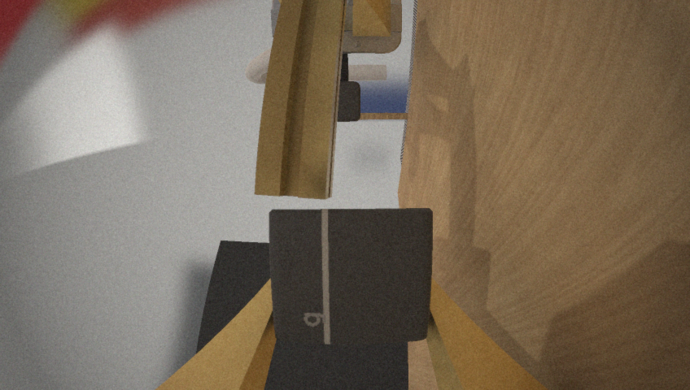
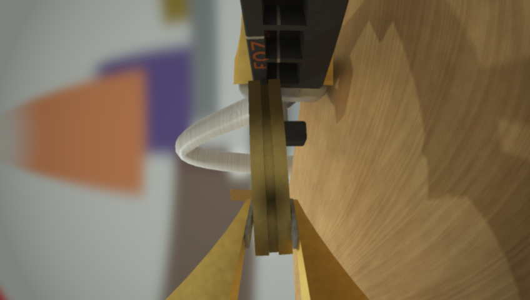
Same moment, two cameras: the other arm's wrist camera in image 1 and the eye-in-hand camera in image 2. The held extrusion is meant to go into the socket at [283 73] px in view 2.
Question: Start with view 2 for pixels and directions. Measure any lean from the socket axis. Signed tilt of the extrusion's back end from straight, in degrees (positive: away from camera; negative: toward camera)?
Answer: +5°

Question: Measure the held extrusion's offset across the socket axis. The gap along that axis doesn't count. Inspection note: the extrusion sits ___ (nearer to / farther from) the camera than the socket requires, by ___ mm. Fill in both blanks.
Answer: Farther from, 10.2 mm

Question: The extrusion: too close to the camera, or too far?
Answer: Too far

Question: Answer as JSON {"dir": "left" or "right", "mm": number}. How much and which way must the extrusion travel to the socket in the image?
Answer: {"dir": "right", "mm": 12.3}

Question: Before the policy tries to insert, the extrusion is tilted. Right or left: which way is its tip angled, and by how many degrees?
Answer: Left, 4 degrees
